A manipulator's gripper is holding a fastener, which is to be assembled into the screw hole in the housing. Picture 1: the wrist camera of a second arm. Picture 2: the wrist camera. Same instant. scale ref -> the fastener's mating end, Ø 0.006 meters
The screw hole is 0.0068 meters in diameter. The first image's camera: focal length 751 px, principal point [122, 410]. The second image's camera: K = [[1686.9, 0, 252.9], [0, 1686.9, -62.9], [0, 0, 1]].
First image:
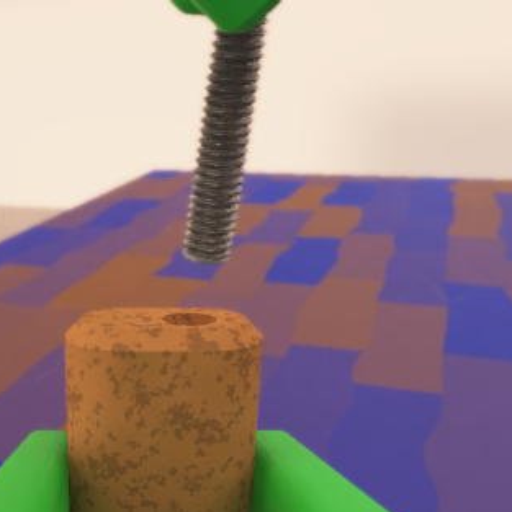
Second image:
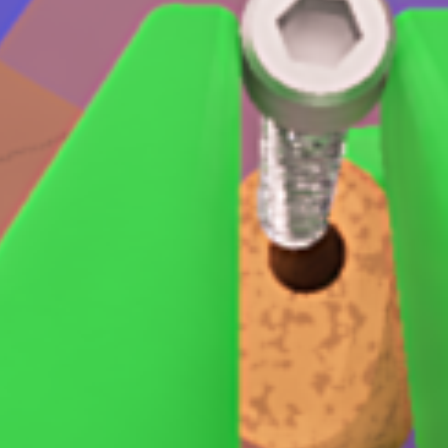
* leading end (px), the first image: [206, 255]
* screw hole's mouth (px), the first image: [189, 319]
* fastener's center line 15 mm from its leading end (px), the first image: [225, 127]
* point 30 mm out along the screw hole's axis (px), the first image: [198, 55]
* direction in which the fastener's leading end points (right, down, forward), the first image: [-0.09, 0.84, 0.54]
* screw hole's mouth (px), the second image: [306, 254]
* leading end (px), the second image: [293, 211]
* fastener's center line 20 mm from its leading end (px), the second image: [304, 131]
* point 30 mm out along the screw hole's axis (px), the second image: [232, 162]
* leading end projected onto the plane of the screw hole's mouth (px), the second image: [309, 233]
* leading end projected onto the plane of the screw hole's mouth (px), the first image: [203, 318]
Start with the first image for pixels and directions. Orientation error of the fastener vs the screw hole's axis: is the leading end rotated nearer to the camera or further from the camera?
further
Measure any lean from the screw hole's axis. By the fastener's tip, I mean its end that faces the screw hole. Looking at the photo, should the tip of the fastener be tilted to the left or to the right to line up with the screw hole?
To the right.
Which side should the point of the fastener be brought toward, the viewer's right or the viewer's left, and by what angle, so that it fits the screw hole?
The viewer's right, 6°
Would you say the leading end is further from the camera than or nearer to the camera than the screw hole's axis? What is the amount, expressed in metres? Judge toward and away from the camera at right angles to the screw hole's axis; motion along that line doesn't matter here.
0.0002 m further
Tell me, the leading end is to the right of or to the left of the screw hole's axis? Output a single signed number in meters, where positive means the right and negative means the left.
0.0017
